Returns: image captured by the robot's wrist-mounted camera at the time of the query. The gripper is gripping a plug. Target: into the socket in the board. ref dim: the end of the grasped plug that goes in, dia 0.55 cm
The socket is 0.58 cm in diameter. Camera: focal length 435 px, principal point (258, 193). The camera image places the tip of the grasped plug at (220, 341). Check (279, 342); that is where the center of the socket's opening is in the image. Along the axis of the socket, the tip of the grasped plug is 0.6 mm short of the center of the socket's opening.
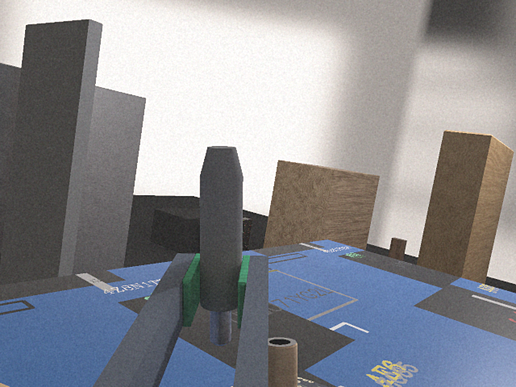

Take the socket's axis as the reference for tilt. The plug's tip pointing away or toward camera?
away
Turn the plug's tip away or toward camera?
toward
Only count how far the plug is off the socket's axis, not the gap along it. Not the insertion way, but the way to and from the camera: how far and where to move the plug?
2 mm farther from the camera
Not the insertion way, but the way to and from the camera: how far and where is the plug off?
2 mm too close to the camera
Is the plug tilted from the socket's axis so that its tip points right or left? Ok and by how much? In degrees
left, 1.0°
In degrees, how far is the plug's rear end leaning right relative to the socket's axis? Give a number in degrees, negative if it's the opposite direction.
1.0
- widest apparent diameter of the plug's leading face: 15 px
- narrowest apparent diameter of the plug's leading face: 8 px
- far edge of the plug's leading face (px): (221, 338)
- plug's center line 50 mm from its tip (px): (221, 150)
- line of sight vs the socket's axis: 74.9°
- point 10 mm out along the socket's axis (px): (279, 303)
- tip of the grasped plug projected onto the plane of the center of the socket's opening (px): (220, 344)
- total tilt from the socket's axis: 14.8°
